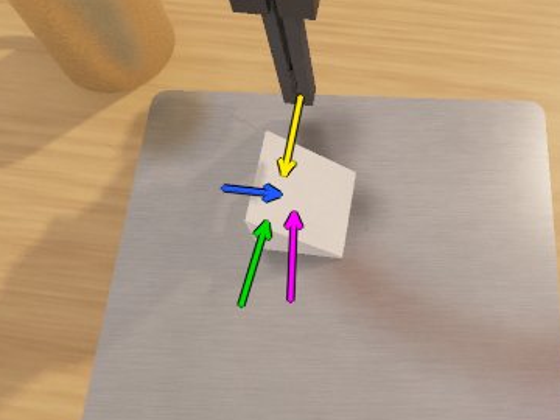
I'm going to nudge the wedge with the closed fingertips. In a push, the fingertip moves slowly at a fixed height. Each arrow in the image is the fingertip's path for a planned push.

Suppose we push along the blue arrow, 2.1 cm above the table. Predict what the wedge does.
It slides along with almost no turn.
